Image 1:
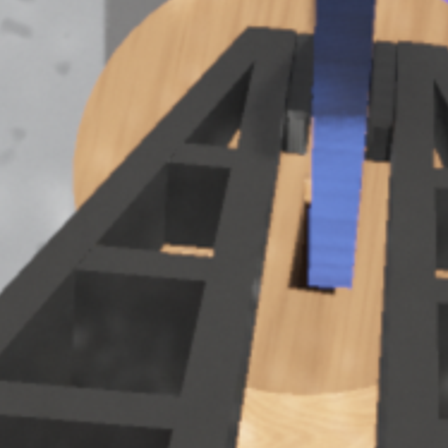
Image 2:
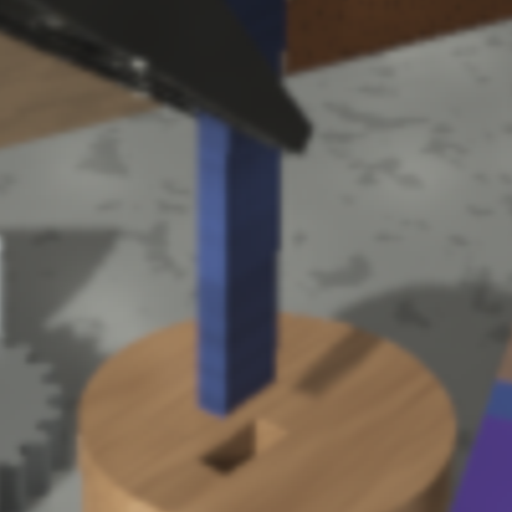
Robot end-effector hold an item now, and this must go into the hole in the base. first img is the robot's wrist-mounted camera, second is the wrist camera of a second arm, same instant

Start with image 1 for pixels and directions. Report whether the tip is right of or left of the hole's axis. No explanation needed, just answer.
Right
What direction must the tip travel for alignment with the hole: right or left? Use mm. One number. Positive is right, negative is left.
-1.8
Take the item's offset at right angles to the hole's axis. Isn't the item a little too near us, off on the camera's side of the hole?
Yes
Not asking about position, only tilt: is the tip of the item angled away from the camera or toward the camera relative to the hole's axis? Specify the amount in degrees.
Toward, 1°
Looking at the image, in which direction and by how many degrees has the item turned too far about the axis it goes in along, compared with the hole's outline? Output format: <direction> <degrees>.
counterclockwise 3
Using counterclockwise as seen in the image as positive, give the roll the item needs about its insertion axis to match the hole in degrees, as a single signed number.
-3
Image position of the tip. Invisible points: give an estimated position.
[335, 233]
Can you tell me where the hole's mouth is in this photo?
[319, 237]
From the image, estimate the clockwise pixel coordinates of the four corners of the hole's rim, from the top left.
[305, 181], [351, 188], [334, 294], [287, 287]
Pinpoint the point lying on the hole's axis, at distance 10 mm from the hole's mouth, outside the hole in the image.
[321, 208]
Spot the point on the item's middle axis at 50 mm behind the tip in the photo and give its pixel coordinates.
[346, 32]
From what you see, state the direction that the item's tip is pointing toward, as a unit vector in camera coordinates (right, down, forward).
[-0.08, 0.45, 0.89]
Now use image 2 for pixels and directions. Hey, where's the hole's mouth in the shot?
[241, 446]
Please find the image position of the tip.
[237, 393]
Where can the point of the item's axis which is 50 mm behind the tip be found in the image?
[241, 64]
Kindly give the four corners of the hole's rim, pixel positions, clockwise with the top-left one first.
[196, 459], [255, 418], [284, 433], [226, 475]
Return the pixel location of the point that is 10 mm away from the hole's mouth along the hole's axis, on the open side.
[242, 389]
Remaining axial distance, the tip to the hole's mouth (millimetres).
12.0 mm
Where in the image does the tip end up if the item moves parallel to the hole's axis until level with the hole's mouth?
[236, 462]
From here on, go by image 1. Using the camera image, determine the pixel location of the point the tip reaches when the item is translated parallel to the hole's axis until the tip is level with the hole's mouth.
[332, 267]
